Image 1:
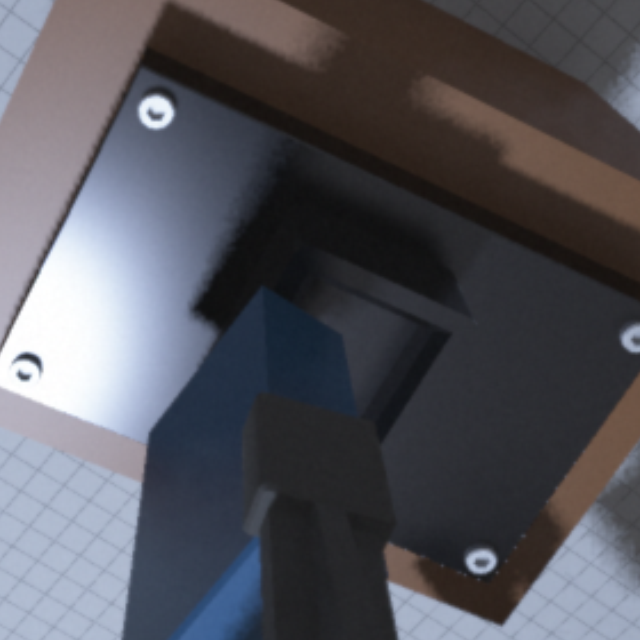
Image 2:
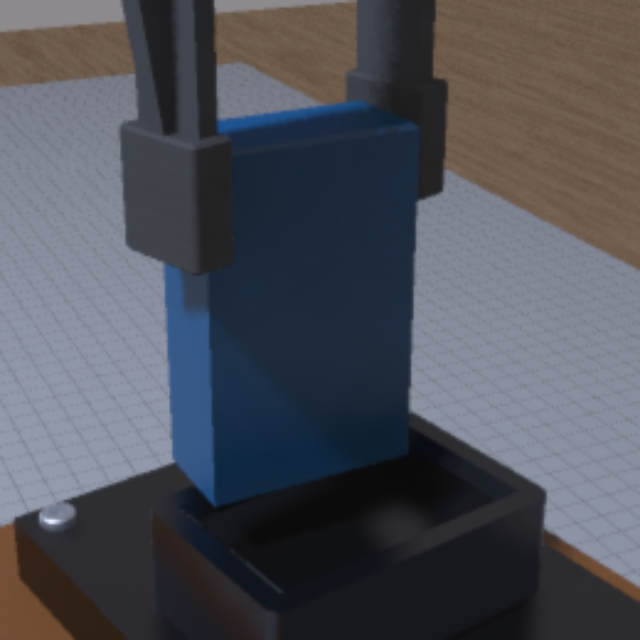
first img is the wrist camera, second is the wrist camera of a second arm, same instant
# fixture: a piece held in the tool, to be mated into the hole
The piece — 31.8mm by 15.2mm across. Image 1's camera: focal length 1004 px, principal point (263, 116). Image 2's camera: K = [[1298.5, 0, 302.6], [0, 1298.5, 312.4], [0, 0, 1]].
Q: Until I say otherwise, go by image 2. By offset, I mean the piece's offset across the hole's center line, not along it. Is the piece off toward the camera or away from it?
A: away
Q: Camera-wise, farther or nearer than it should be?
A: Farther
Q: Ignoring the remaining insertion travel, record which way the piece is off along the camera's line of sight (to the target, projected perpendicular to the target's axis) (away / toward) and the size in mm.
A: Away, 9.8 mm
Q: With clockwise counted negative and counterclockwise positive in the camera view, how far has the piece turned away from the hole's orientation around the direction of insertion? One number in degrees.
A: -8°
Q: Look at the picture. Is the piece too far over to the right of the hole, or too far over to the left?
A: left
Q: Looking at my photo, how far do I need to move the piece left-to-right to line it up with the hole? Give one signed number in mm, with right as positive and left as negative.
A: +8.7 mm
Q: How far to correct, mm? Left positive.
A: -8.7 mm
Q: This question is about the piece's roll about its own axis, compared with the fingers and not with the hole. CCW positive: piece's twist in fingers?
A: -16°
